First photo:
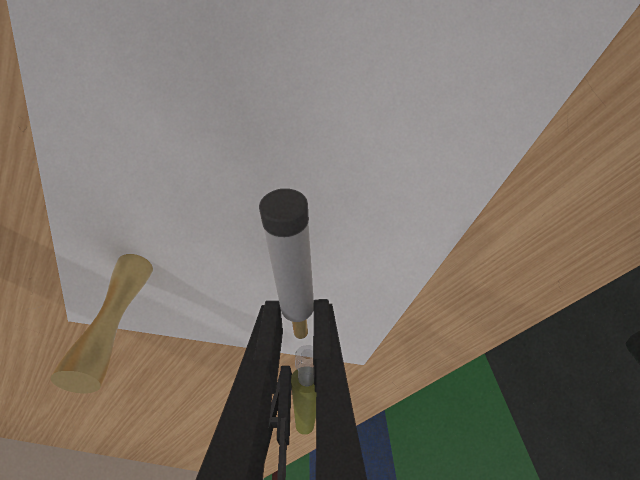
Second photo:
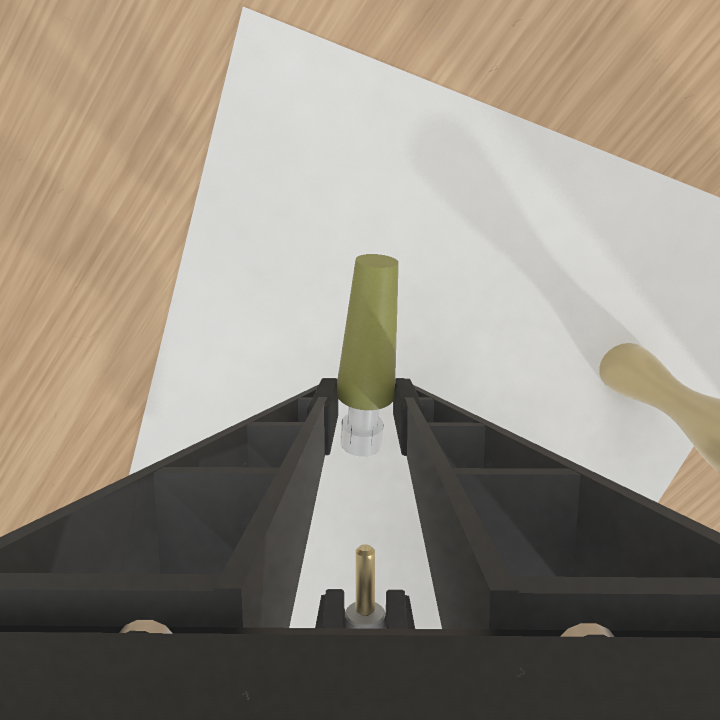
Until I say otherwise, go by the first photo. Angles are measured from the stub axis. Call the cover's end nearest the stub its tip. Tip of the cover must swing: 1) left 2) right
1
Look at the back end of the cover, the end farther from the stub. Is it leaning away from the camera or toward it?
Toward it
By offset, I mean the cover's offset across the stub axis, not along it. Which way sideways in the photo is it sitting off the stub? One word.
right
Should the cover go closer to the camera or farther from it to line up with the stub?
Closer
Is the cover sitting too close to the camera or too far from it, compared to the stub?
Too far
